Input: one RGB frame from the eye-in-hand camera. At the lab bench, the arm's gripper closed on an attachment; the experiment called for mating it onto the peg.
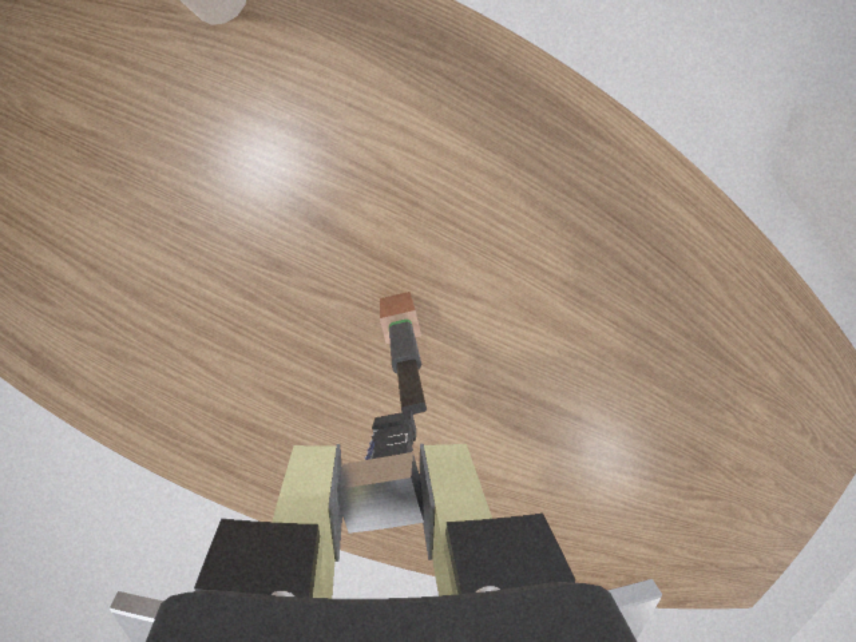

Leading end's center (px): (395, 424)
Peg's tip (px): (414, 409)
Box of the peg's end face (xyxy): [400, 401, 427, 417]
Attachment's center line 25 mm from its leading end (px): (390, 451)
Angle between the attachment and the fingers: 10 degrees
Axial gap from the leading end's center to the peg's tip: 12.9 mm
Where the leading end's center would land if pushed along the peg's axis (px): (394, 409)
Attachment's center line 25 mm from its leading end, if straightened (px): (398, 458)
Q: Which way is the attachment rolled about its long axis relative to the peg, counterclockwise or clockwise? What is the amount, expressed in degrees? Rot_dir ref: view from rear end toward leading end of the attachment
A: 0 degrees
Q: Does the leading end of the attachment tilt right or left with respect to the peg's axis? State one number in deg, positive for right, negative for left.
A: 6
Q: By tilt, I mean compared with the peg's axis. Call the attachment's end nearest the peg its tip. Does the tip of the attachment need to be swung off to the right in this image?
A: No.
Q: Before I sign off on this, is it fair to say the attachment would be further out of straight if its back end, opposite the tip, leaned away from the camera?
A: No
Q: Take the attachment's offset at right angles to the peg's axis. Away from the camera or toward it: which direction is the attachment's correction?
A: Away from the camera.
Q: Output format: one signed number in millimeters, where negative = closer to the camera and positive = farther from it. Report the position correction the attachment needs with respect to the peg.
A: 1.1
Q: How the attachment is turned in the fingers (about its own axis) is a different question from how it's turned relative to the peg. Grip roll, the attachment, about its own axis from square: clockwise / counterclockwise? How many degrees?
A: Counterclockwise, 14 degrees
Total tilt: 10 degrees
